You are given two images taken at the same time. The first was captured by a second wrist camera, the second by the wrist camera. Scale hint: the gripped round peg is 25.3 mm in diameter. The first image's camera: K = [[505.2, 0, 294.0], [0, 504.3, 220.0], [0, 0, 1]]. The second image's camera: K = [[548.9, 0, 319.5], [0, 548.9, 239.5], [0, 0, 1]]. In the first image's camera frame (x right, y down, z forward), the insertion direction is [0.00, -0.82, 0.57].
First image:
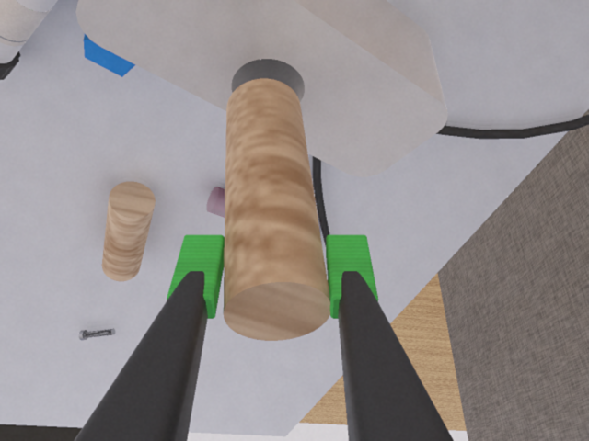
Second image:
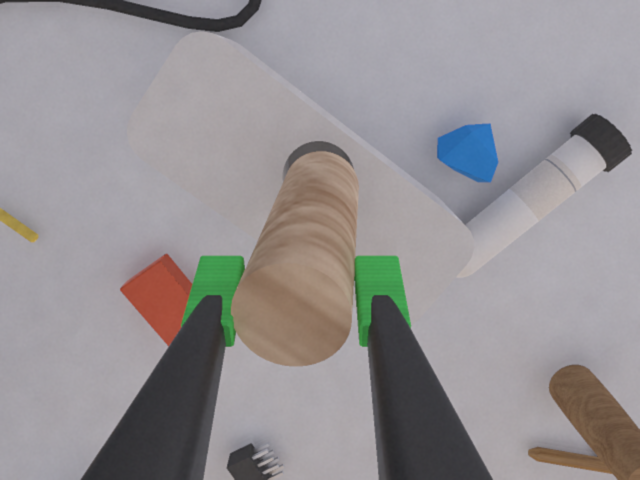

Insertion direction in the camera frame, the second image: [0.00, -0.29, 0.96]
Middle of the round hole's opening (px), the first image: (268, 88)
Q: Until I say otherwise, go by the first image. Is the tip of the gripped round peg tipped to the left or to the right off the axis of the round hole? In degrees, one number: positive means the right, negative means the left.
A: -4
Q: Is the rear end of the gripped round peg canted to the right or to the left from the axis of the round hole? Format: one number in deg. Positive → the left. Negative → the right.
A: -4
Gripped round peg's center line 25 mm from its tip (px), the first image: (267, 159)
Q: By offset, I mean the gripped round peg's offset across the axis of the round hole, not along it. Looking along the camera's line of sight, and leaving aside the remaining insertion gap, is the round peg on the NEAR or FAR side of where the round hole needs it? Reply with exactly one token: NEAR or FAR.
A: NEAR
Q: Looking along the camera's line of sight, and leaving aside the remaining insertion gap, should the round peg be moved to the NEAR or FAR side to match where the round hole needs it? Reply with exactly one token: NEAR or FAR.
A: FAR
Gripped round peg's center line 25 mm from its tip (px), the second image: (315, 215)
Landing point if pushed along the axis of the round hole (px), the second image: (321, 180)
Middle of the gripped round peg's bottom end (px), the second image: (321, 187)
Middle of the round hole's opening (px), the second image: (318, 177)
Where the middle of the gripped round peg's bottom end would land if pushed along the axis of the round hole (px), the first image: (265, 86)
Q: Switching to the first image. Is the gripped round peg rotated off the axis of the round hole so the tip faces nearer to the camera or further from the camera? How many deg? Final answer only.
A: 8° further
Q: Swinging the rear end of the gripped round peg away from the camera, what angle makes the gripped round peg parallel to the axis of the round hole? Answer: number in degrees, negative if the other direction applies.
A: 8
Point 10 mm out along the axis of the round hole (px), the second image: (318, 182)
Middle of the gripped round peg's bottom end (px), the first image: (263, 111)
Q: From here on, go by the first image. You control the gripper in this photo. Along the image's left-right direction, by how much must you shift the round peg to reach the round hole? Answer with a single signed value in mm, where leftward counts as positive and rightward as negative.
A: -1.1 mm
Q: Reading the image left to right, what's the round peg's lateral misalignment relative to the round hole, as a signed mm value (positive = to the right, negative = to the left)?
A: -1.1 mm
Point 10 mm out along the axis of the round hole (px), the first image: (267, 108)
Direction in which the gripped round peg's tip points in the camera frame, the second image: [0.08, -0.42, 0.90]
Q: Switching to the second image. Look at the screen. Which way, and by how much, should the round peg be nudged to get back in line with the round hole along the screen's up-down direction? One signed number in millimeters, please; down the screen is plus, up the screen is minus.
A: -1.1 mm
